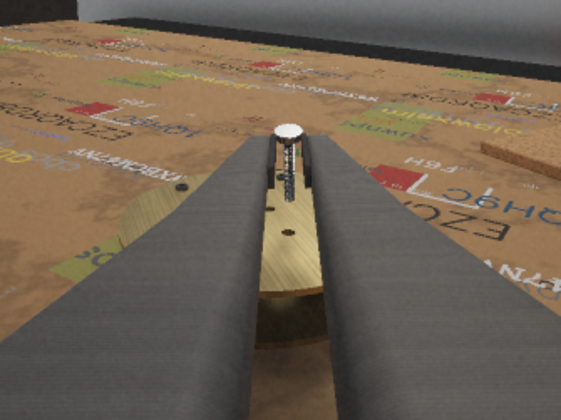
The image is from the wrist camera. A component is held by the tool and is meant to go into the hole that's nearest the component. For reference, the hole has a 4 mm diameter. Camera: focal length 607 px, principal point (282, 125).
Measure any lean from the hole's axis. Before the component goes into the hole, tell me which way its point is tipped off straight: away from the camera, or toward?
Away
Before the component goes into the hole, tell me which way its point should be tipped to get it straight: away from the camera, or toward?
Toward
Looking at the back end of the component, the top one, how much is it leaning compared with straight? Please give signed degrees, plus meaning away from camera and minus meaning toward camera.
-13°
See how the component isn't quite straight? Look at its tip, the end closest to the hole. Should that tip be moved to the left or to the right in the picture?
Left
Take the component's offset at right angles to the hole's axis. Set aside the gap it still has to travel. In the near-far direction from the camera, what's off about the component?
It's too far from the camera.
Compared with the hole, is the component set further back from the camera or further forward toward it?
Further back
